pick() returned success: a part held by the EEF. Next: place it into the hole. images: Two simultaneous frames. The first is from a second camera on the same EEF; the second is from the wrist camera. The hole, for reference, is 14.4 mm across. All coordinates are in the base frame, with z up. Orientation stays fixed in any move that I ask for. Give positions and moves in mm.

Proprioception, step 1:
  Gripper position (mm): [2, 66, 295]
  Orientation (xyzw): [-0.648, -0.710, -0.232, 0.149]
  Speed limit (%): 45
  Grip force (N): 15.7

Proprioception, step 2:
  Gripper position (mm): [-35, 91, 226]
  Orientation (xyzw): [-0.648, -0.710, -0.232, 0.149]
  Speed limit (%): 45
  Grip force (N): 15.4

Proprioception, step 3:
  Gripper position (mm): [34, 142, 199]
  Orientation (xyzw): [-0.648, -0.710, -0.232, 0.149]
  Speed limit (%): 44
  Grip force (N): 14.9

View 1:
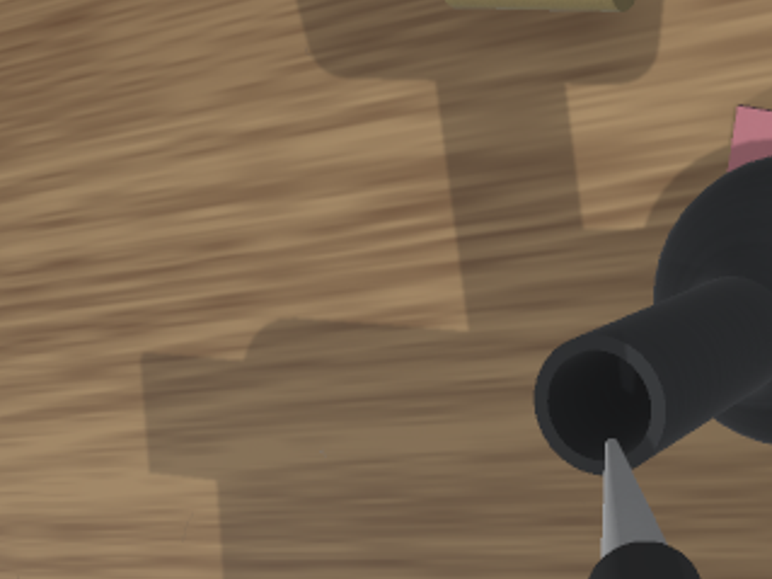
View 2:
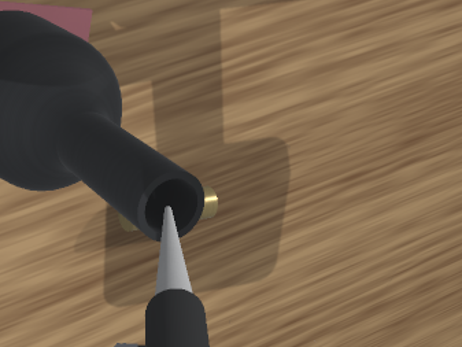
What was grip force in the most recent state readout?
14.9 N
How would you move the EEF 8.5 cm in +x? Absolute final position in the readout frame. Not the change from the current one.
[119, 142, 199]
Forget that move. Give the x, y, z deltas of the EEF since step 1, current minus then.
[32, 76, -96]
